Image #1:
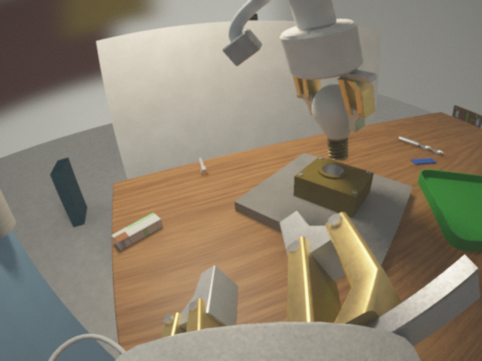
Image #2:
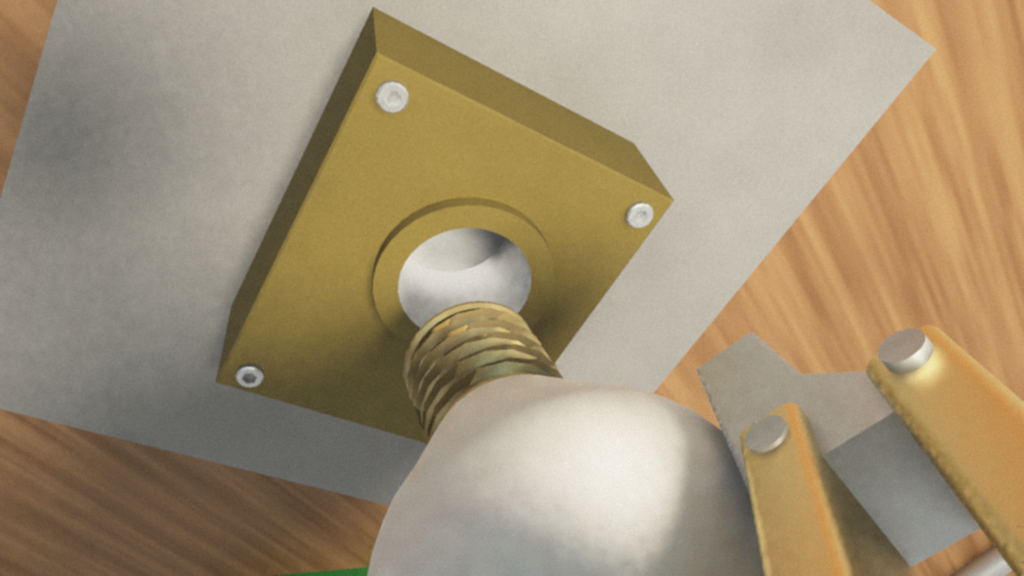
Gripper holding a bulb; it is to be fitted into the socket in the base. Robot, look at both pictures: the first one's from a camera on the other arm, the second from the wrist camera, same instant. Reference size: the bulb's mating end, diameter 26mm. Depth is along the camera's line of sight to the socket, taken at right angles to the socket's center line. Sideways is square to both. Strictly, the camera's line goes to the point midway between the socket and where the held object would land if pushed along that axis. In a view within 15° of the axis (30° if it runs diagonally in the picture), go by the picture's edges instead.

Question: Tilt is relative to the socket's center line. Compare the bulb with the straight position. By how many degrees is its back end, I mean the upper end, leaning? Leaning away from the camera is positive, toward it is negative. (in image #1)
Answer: +6.5°
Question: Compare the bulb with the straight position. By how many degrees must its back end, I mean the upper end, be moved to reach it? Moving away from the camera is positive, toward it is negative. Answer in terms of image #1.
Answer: -6.5°
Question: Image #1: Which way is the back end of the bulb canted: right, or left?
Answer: It's canted left.
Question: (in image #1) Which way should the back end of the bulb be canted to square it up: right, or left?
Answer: It should be canted right.
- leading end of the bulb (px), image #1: (338,157)
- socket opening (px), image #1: (332,169)
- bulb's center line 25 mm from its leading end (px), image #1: (337,137)
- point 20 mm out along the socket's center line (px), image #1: (334,154)
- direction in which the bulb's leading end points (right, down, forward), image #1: [0.15, 0.92, 0.37]
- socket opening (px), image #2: (465,286)
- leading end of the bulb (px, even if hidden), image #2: (469,358)
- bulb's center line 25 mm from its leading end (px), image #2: (508,439)
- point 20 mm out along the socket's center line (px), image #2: (478,347)
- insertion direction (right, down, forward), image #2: [-0.16, -0.56, 0.81]
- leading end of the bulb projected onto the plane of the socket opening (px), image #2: (459,305)
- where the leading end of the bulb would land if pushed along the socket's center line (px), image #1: (336,170)
